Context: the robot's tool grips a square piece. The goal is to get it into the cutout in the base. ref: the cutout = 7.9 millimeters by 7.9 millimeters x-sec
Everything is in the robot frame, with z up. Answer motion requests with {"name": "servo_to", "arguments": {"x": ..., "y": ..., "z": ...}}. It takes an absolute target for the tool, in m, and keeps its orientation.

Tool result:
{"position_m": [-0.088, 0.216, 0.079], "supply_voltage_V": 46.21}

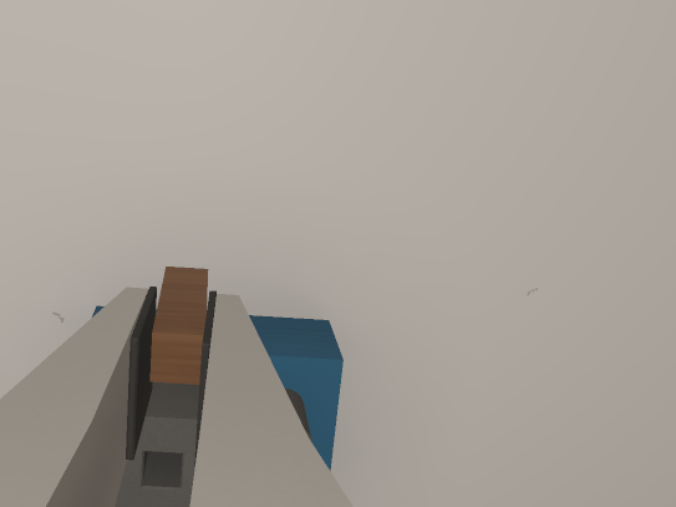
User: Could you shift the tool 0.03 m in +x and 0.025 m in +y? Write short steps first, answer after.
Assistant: Now at [-0.088, 0.216, 0.079]
Move by [0.030, 0.025, 0.000]
x: -0.088 + 0.030 = -0.058
y: 0.216 + 0.025 = 0.241
z: 0.079 + 0.000 = 0.079
Answer: {"name": "servo_to", "arguments": {"x": -0.058, "y": 0.241, "z": 0.079}}
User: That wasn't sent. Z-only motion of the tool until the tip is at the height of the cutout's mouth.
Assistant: {"name": "servo_to", "arguments": {"x": -0.088, "y": 0.216, "z": 0.070}}
